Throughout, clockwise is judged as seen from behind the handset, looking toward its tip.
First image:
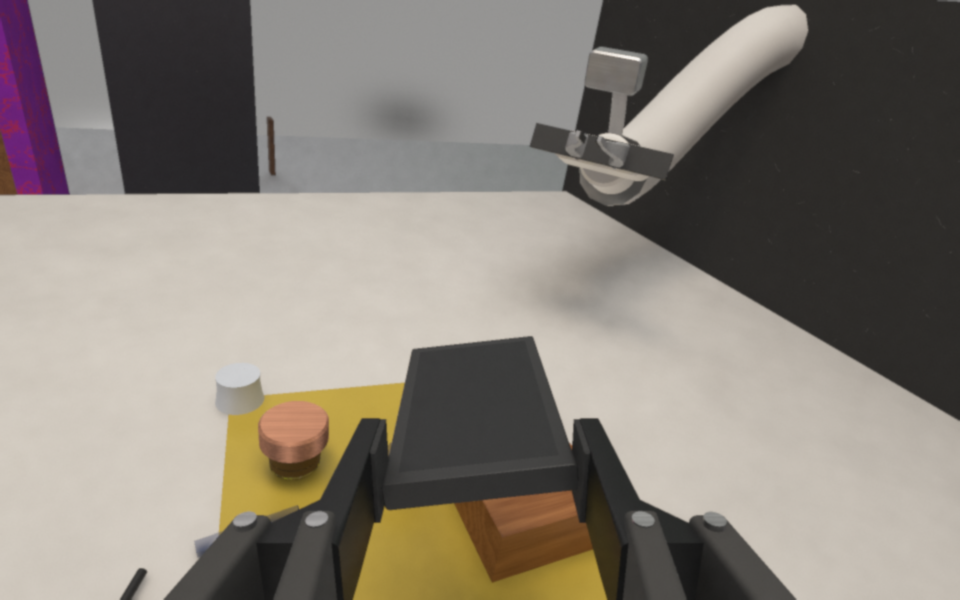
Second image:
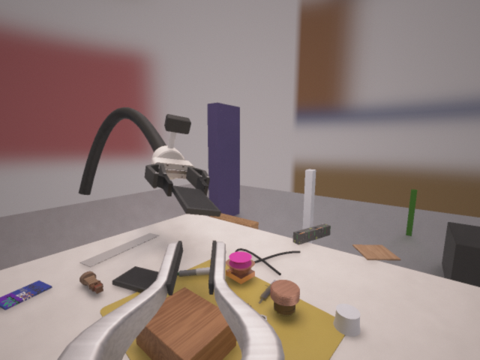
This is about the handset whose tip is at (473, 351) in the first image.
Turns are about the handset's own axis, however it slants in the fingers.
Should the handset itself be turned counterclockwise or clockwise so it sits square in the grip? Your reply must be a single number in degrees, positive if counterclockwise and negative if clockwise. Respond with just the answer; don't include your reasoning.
-6
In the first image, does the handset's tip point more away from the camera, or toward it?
Away
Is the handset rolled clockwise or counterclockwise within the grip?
Counterclockwise
